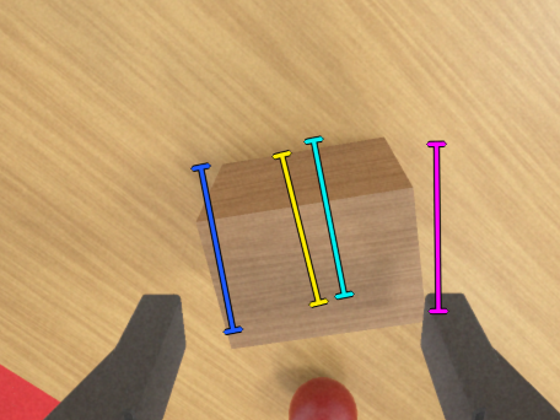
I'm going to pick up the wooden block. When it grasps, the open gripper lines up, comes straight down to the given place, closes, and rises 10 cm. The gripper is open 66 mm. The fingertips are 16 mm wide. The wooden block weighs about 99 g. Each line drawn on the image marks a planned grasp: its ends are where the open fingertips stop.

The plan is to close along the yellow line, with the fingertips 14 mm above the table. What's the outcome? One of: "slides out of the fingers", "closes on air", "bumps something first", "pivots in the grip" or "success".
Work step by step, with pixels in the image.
Open fingertips: (281, 154) and (318, 302)
Way in: clear.
The fingers overlap it by 39 mm from their tips.
Width at the pads: 47 mm
Once gripped, the pads press on it head-on.
Weight: about 99 g
Center of mass: (313, 234), 6 mm horizontally from the middle of where it's gripped
The pads can hold that.
Answer: success
